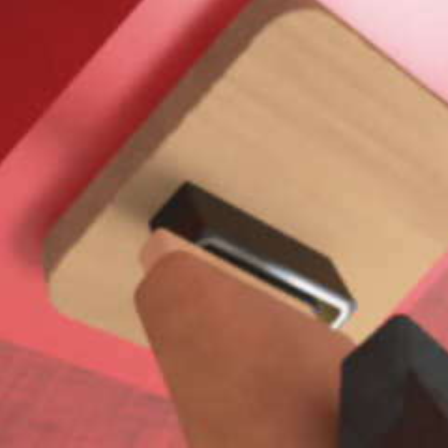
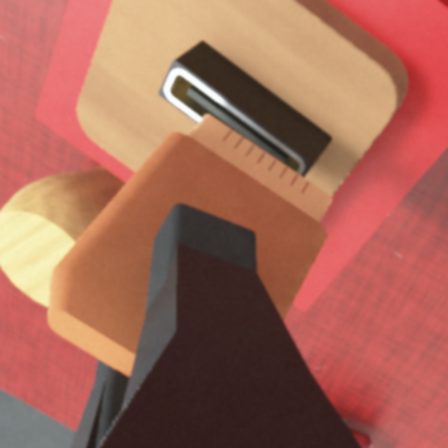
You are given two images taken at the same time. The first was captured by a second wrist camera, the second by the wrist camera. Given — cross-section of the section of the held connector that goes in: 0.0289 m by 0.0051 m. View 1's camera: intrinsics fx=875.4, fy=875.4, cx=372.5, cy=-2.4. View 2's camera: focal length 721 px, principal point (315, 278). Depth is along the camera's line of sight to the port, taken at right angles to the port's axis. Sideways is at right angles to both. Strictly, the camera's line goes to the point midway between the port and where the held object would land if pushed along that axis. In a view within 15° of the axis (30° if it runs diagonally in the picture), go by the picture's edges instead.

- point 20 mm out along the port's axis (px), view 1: (316, 397)
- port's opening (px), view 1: (267, 291)
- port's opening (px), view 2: (234, 128)
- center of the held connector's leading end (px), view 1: (228, 283)
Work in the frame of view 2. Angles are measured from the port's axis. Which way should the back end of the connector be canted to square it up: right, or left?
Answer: It should be canted left.
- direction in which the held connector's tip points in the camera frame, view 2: [0.35, -0.69, 0.64]
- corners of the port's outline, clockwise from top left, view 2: (177, 71), (302, 164), (289, 183), (167, 93)
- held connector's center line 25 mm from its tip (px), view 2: (207, 248)
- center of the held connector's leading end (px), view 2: (266, 162)
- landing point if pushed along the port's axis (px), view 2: (272, 156)
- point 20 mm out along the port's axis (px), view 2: (184, 177)
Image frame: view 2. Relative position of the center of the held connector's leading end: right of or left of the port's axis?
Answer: right
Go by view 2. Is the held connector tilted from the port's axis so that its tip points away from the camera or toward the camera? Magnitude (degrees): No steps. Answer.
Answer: toward, 7°
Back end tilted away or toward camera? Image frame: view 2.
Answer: away
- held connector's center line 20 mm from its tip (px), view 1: (279, 374)
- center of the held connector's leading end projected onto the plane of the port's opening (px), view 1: (223, 270)
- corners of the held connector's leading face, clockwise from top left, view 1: (157, 225), (312, 307), (291, 336), (133, 256)
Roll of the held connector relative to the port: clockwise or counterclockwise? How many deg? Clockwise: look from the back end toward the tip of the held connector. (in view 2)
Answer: 0°
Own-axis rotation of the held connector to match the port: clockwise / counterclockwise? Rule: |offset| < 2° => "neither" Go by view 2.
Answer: neither
